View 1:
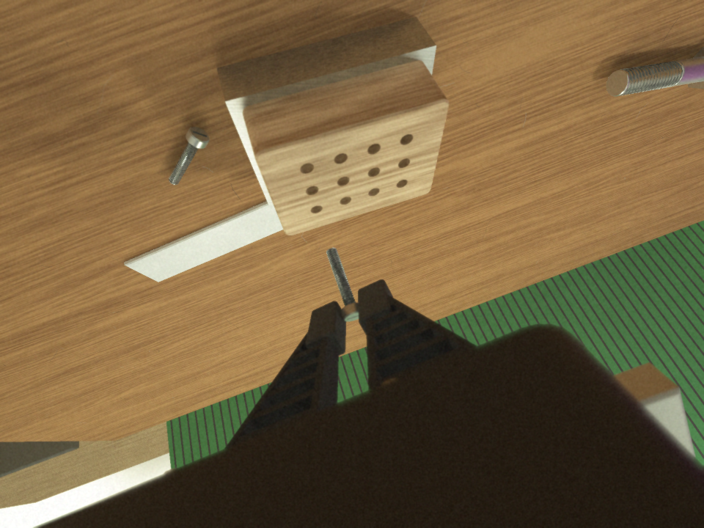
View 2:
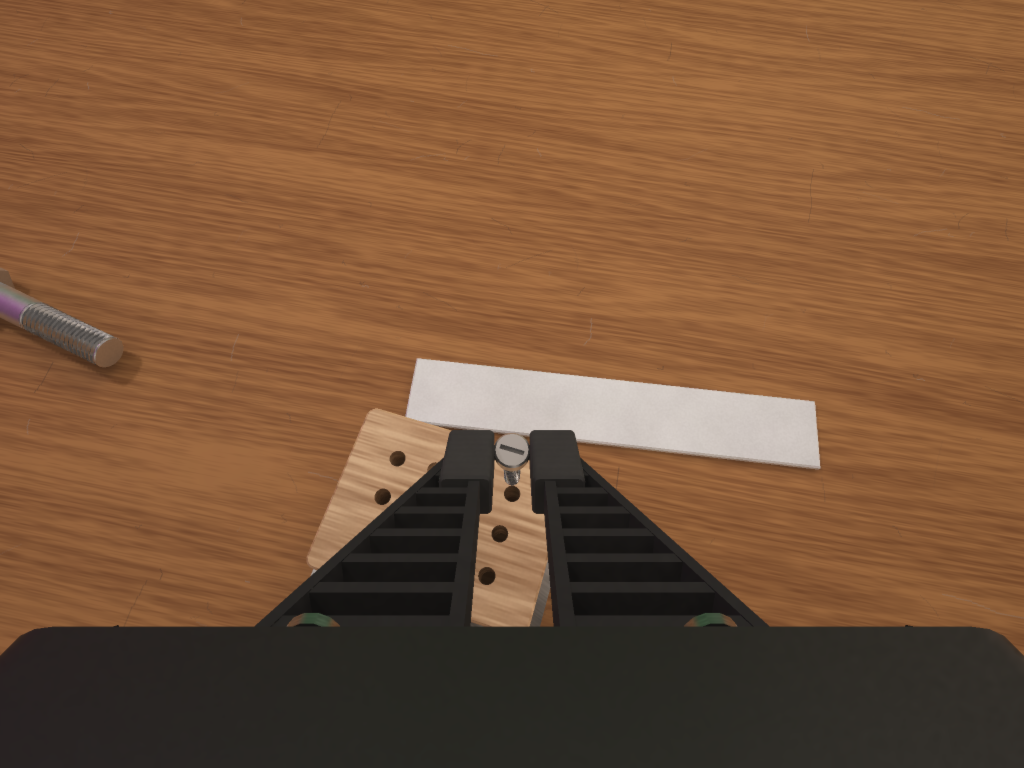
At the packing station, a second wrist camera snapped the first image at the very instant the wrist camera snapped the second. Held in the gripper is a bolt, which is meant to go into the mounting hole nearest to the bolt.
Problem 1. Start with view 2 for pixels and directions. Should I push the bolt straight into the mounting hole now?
Yes. It's lined up and straight, so slide it straight in.
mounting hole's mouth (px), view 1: (316,209)
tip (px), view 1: (331,250)
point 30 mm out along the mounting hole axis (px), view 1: (340,278)
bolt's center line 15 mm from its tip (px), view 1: (344,287)
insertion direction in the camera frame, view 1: [-0.31, -0.84, 0.44]
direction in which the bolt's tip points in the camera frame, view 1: [-0.32, -0.84, 0.44]
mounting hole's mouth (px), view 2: (512,493)
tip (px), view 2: (512,477)
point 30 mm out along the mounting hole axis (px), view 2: (512,467)
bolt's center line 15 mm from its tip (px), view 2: (512,462)
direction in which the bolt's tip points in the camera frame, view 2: [0.00, 0.37, 0.93]
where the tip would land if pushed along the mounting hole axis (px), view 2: (512,492)
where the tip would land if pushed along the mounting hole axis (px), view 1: (316,209)
